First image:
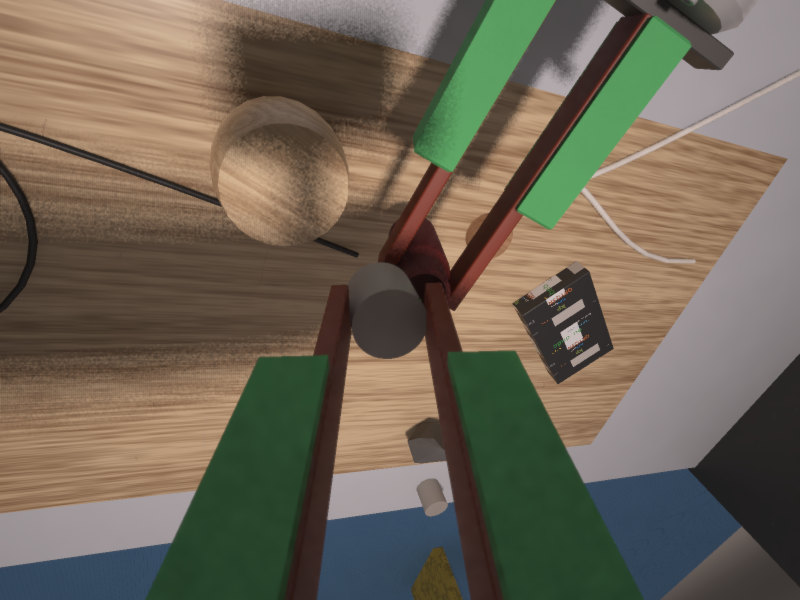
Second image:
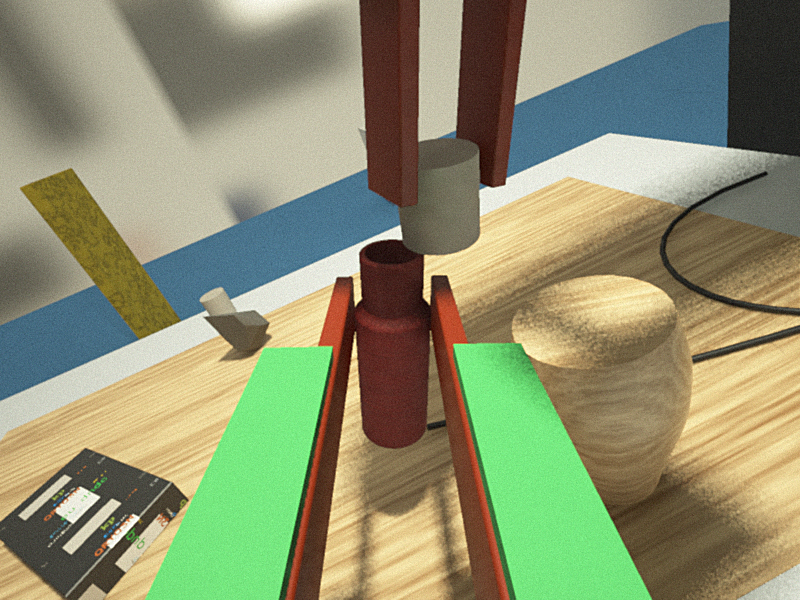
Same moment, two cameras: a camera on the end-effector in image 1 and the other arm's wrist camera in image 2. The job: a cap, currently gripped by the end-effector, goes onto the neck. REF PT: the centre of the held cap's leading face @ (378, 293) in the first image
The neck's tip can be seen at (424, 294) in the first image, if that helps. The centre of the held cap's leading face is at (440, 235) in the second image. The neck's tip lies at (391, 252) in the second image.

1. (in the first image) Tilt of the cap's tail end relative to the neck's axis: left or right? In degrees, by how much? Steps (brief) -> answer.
Leading end at (378, 293)
20 mm back along its center line: (387, 315)
If it were straight, that would be at (378, 317)
The difference has a component of 8.6 px right
At about 2.93 px/mm, that's 8.6 / 2.93 = 2.9 mm
Its tail end leans asin(2.9 / 20) = 8° that way, so its leading end points left
So: right, 8 deg

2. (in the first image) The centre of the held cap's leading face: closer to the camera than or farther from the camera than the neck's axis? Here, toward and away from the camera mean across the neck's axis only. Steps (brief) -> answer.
The first image: leading end at (378, 293), neck at (424, 294)
The second image: leading end at (440, 235), neck at (391, 252)
Let g be the gap along the axis, d the offset away from the first image's camera, and s the offset to the right in the first image
s ≈ -17.4 mm
In the first image it looks -3.8 mm out along the axis: 0.41 g + 0.91 d + 0.11 s = -3.8
In the second image it looks 5.1 mm out along the axis: 0.9 g + 0.36 d - 0.24 s = 5.1
Solving: g = 2.3 mm, d = -3.1 mm
So: closer
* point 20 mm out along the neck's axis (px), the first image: (429, 317)
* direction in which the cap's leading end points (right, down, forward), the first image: [-0.18, -0.39, 0.90]
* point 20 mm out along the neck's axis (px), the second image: (390, 189)
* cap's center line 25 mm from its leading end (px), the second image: (435, 160)
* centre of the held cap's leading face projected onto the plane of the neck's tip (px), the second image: (440, 241)
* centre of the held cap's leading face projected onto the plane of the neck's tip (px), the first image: (379, 291)
